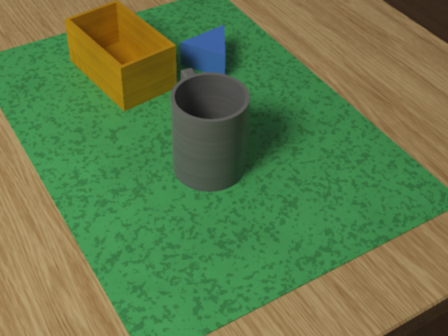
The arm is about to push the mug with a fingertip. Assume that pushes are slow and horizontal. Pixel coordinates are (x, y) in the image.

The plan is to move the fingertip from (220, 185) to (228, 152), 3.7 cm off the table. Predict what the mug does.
It slides, and turns counterclockwise by about 15° (seen from above).
